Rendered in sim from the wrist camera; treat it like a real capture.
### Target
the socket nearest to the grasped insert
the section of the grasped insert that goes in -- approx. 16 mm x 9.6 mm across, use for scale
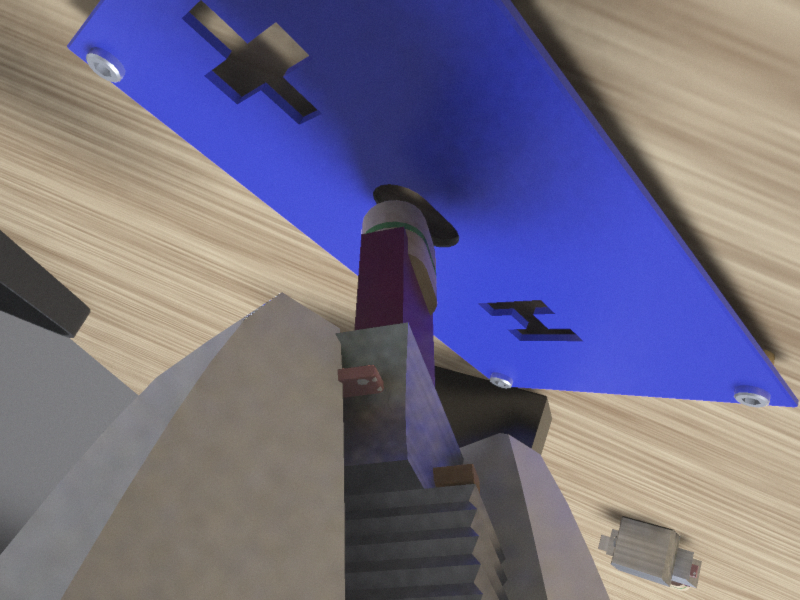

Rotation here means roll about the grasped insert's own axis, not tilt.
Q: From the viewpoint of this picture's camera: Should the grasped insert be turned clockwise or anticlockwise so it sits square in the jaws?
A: Anticlockwise
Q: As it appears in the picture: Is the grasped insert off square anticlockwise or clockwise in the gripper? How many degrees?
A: Clockwise, 27 degrees
